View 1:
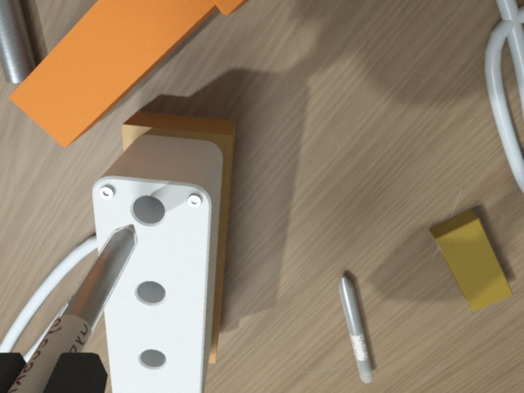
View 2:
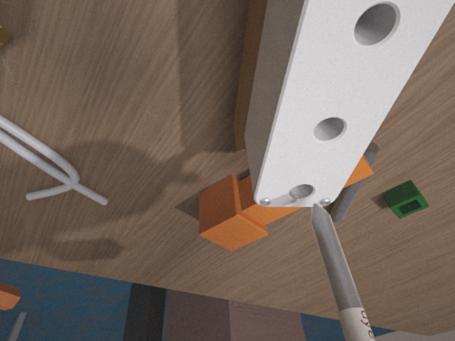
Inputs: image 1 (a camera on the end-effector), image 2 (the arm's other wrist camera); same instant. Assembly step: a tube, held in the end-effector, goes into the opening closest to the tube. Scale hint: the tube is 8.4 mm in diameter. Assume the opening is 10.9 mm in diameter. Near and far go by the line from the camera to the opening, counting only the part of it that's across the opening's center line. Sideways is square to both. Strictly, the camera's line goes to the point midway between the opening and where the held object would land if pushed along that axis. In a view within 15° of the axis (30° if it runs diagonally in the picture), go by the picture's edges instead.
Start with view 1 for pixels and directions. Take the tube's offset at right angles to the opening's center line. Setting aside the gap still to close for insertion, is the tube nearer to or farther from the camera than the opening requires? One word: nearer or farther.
farther
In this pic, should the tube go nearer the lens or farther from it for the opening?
Nearer
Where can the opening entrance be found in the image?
(148, 210)
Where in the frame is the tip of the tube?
(131, 226)
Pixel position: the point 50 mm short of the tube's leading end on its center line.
(59, 351)
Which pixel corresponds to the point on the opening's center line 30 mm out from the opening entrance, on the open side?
(119, 265)
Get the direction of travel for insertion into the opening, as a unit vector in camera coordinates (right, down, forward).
[0.00, -0.45, 0.89]
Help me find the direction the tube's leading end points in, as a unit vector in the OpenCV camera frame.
[0.00, -0.45, 0.89]
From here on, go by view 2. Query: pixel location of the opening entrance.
(301, 192)
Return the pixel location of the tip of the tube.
(315, 203)
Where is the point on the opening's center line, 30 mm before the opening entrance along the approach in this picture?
(320, 255)
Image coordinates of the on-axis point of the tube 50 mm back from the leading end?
(357, 333)
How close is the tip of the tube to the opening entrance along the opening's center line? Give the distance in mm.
7.3 mm
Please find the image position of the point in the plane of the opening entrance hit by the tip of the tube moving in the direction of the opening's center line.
(310, 189)
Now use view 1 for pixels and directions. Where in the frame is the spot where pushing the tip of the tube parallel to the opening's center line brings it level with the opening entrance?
(137, 215)
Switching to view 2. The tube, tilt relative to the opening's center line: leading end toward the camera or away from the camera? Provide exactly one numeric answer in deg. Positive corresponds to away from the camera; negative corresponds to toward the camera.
0
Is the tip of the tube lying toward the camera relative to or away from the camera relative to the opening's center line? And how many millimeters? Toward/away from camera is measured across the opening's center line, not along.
toward, 0.3 mm
